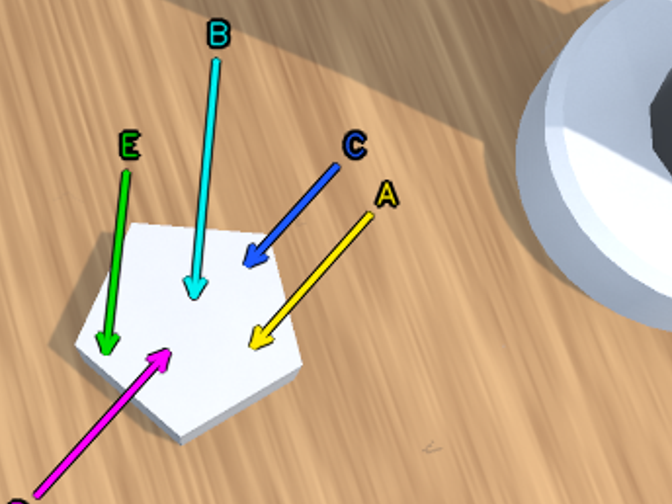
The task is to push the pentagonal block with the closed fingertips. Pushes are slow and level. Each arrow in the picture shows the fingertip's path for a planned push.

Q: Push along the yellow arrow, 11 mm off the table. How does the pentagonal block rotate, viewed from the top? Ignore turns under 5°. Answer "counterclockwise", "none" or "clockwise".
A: clockwise
